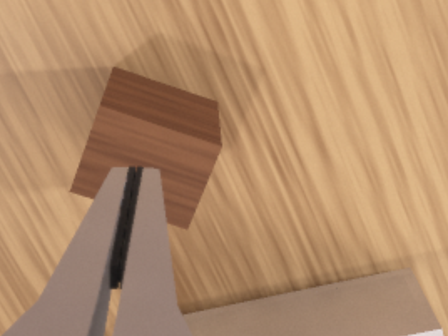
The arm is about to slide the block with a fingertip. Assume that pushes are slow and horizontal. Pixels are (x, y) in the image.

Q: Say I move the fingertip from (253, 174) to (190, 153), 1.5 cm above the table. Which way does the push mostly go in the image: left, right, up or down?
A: left

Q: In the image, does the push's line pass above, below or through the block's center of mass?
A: Through it

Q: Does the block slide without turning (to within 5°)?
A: Yes.
